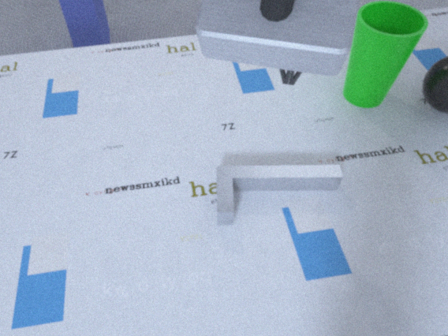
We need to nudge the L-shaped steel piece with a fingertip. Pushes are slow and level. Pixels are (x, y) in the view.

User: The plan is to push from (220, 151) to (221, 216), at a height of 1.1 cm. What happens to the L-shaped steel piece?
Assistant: It slides, and turns counterclockwise by about 40° (seen from above).
